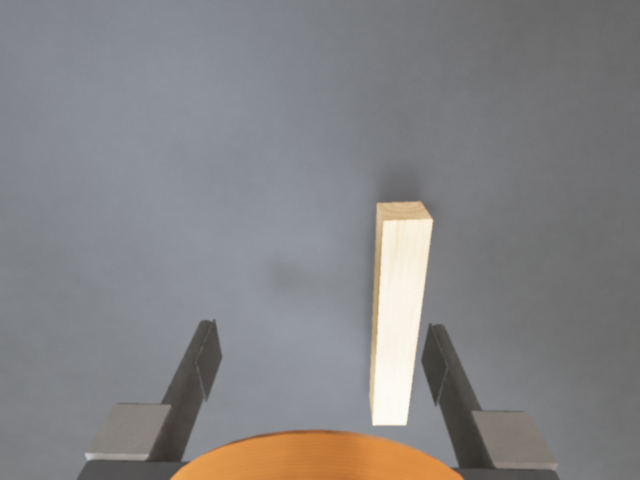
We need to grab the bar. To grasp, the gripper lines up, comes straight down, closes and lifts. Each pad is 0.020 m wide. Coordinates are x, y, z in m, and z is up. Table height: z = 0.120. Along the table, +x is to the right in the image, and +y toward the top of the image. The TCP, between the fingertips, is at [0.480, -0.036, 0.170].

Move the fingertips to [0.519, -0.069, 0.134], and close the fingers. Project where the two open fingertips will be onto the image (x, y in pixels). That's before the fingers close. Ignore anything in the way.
[321, 334] and [470, 337]

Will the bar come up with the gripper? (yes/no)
yes

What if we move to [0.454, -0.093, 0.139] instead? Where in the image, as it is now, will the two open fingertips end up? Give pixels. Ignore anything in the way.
[203, 371] and [345, 374]

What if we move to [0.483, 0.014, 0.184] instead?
[186, 243] and [474, 247]
